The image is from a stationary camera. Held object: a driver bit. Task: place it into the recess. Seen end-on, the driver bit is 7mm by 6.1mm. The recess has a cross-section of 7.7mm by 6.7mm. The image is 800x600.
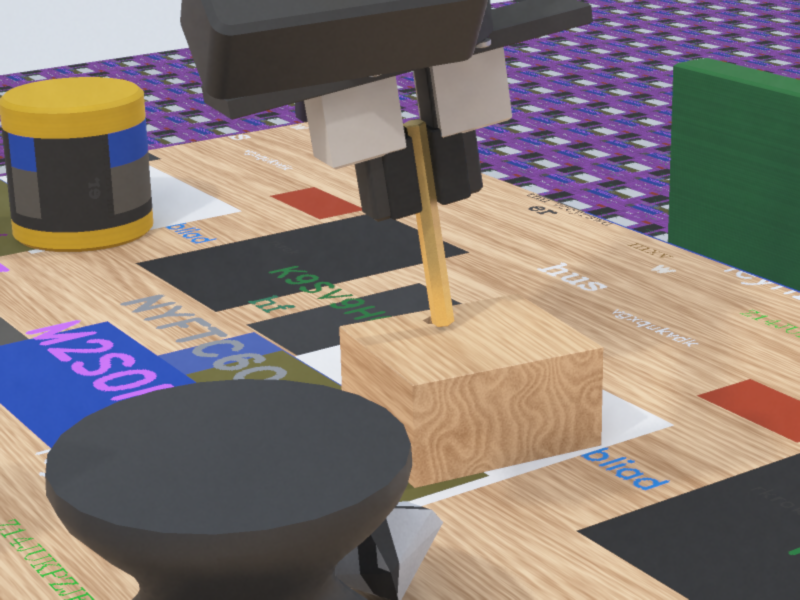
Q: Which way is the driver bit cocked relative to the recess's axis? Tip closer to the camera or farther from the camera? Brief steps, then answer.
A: If it were straight, the driver bit would be seen about 69° from end-on
It's seen about 66° from end-on
Its rear end leans 69 - 66 = 3° closer to the camera, so its tip points farther from the camera
So: farther
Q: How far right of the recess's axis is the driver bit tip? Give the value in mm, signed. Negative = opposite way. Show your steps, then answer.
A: Tip at (443, 323), recess at (434, 320)
Gap along the axis ≈ 1.8 mm
Pushed straight in, it lands at (443, 328)
Its miss has a component of 8.5 px right
Scale that way ≈ 3.21 px/mm
Offset = 8.5 / 3.21 = 2.6 mm
So: 2.6
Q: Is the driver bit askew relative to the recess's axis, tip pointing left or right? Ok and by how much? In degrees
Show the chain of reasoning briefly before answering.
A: Tip at (443, 323)
50 mm back along its center line: (420, 171)
If it were straight, that would be at (441, 167)
The difference has a component of 20.2 px left
At about 3.34 px/mm, that's 20.2 / 3.34 = 6.0 mm
Its rear end leans asin(6.0 / 50) = 7° that way, so its tip points right
So: 7 degrees right
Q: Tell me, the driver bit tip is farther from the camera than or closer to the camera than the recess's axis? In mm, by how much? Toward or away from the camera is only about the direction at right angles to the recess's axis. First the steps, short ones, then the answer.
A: Tip at (443, 323), recess at (434, 320)
Gap along the axis ≈ 1.8 mm
Pushed straight in, it lands at (443, 328)
Its miss has a component of 8.4 px closer to the camera
Scale that way ≈ 1.14 px/mm
Offset = 8.4 / 1.14 = 7.4 mm
So: 7.4 mm closer
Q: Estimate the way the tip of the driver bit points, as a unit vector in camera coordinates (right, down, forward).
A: [0.14, 0.91, 0.39]
